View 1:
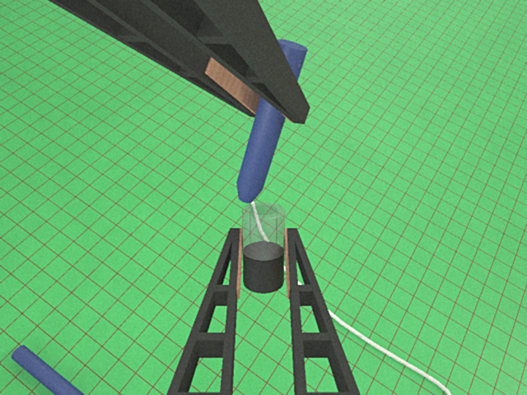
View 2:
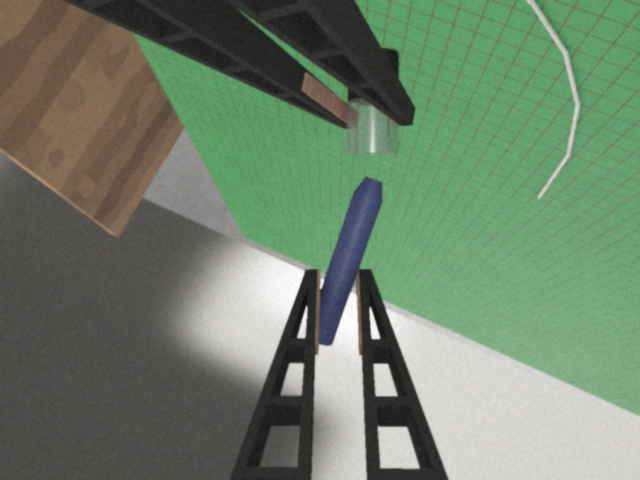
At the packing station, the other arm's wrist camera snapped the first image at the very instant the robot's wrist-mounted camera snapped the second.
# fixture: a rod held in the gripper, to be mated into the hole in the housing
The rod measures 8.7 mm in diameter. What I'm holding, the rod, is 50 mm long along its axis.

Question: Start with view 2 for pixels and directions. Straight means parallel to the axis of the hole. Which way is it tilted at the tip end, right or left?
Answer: right

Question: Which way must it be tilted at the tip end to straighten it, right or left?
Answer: left

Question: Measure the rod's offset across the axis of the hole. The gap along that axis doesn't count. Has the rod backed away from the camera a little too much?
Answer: No

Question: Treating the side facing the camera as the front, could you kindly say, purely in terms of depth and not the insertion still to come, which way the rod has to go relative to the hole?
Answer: Toward the back

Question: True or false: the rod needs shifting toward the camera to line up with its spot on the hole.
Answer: False
